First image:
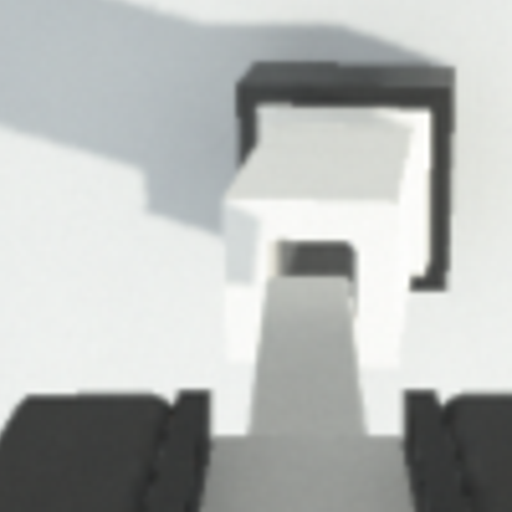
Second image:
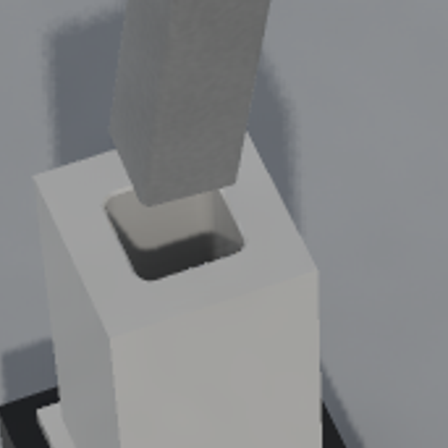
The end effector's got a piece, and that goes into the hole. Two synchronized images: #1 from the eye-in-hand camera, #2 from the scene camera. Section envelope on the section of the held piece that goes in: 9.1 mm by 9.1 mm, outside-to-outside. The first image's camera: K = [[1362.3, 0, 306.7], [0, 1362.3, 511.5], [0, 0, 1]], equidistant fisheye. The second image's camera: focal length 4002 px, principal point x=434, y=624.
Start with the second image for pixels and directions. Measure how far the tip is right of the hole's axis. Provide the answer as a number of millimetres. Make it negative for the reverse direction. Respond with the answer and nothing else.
0.3
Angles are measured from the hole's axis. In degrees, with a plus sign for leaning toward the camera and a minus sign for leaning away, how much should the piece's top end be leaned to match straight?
-4.8°
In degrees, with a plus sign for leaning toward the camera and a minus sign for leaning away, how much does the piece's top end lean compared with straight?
+4.8°
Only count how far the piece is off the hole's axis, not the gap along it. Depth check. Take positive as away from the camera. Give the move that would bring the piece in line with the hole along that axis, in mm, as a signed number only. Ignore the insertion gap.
+0.9
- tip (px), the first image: x=307, y=316
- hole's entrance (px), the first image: x=310, y=283
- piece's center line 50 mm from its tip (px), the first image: x=307, y=498
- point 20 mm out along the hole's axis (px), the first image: x=287, y=350
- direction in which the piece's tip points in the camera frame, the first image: [0.00, -0.40, 0.92]
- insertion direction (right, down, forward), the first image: [0.12, -0.49, 0.86]
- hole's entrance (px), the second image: x=174, y=222
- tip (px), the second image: x=172, y=156
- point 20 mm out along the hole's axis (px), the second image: x=163, y=78
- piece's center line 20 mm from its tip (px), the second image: x=194, y=20
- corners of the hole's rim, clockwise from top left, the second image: x=100, y=197, x=206, y=163, x=248, y=247, x=140, y=282
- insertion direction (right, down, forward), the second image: [-0.01, 0.53, 0.85]
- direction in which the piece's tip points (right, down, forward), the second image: [-0.15, 0.47, 0.87]
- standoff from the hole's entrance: 10.4 mm
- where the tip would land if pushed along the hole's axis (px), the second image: x=177, y=229
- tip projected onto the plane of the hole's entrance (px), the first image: x=318, y=284
